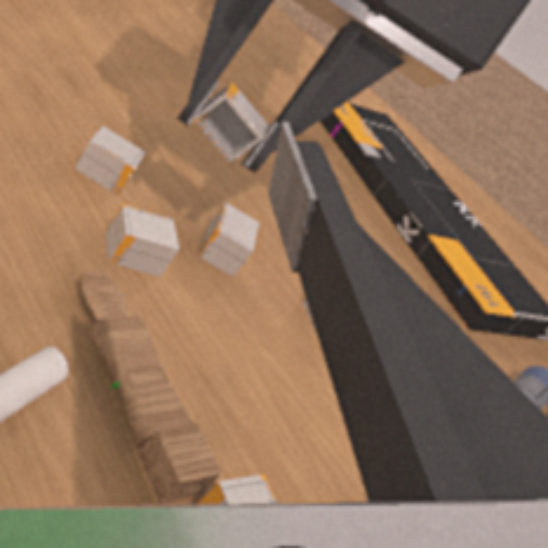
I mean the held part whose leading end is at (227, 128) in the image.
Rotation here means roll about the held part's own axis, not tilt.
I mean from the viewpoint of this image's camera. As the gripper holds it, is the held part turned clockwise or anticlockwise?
Clockwise
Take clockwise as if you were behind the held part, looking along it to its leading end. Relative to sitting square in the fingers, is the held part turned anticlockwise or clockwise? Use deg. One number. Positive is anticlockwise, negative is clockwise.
16
